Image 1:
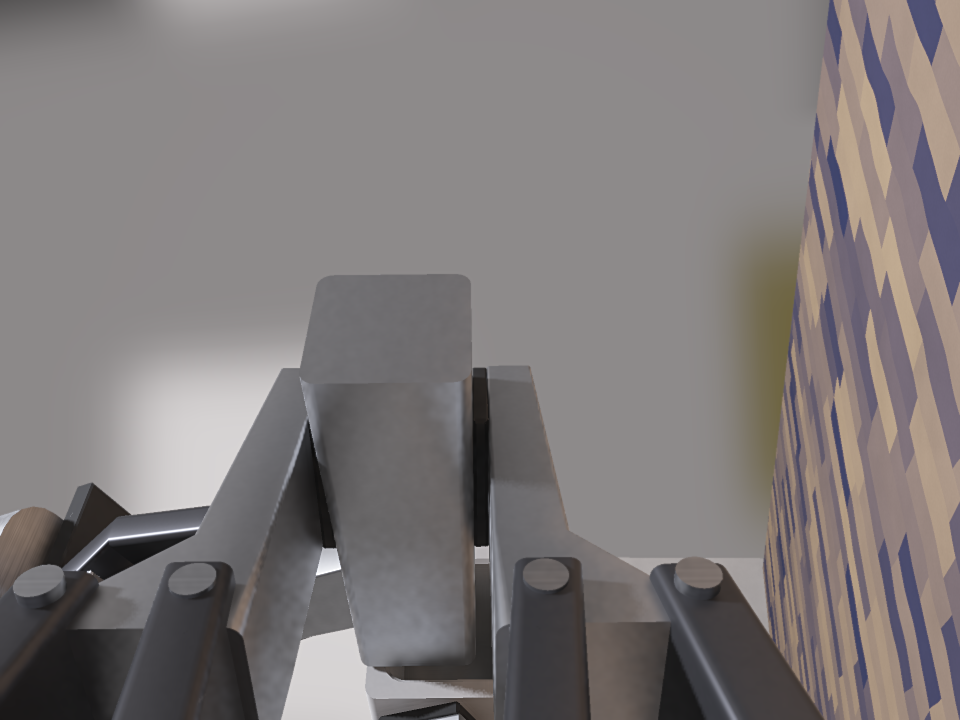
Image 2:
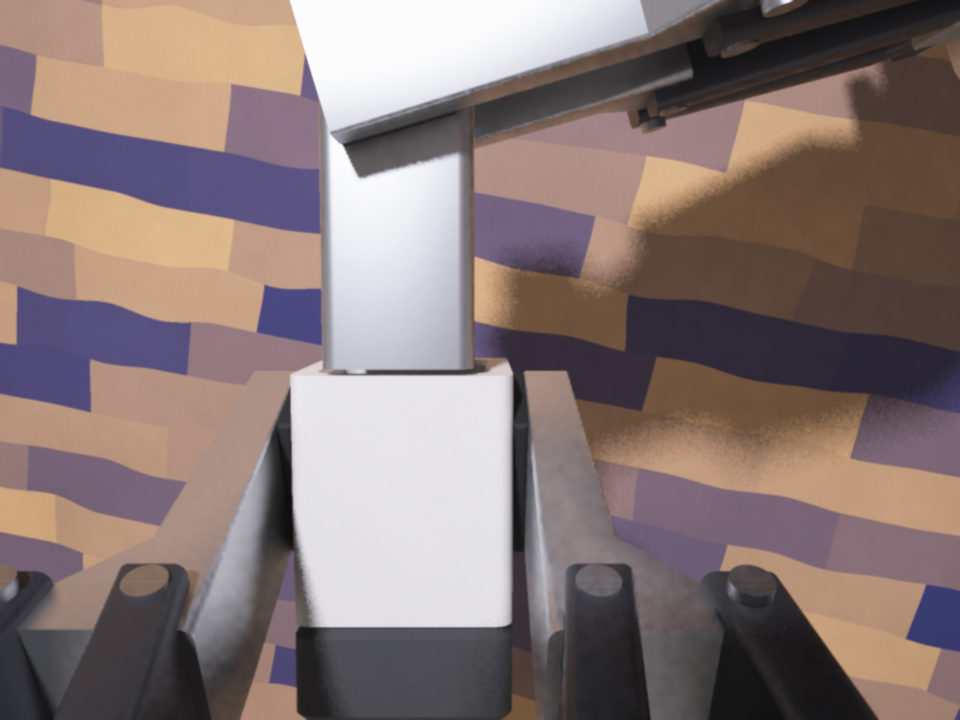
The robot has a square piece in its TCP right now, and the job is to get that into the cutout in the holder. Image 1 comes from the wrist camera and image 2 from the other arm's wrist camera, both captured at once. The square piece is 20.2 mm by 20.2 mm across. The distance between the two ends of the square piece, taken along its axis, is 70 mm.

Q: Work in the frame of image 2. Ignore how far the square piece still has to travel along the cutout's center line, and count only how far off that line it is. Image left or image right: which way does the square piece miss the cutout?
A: Image left
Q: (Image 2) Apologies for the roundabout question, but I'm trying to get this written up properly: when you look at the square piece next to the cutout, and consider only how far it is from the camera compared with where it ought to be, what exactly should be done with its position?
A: Move it farther from the camera
